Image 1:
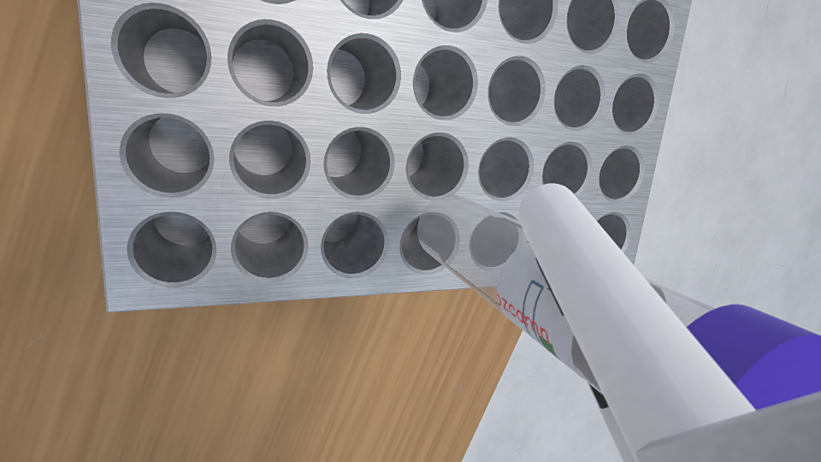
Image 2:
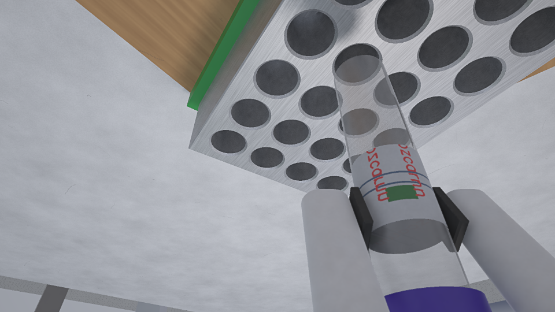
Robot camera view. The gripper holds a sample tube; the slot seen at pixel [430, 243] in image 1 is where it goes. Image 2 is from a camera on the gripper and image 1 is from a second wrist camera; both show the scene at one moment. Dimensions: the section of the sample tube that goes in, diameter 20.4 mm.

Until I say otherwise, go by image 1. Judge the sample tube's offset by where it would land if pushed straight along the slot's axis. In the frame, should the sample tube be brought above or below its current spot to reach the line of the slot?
Below

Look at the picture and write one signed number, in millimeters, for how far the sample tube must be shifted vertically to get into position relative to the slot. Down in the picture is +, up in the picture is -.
+15.9 mm

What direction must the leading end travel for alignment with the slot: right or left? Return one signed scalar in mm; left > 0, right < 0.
-7.4

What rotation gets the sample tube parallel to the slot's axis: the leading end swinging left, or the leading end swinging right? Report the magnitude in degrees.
0°

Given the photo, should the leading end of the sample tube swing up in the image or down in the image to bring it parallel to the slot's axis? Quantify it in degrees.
0°
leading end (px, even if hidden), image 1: (446, 226)
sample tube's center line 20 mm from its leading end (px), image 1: (478, 245)
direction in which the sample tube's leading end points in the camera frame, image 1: [-0.35, -0.27, 0.90]
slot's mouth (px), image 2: (310, 36)
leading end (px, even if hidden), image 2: (358, 75)
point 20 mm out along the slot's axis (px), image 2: (314, 60)
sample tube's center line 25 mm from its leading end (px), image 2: (370, 117)
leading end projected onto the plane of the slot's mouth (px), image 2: (347, 37)
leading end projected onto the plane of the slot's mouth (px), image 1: (412, 205)

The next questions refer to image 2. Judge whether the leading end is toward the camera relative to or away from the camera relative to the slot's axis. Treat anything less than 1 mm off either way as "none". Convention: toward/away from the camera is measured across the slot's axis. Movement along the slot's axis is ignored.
away

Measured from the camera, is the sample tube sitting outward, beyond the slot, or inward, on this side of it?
Outward
